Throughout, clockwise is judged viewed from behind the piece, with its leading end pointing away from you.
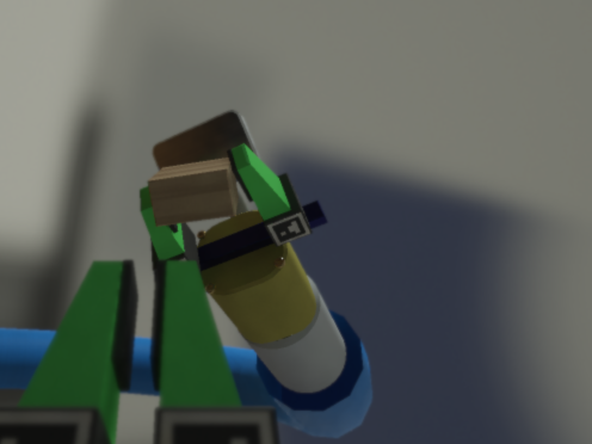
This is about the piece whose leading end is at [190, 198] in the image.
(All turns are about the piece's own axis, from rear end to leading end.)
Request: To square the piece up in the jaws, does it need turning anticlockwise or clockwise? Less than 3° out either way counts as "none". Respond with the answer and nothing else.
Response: Clockwise
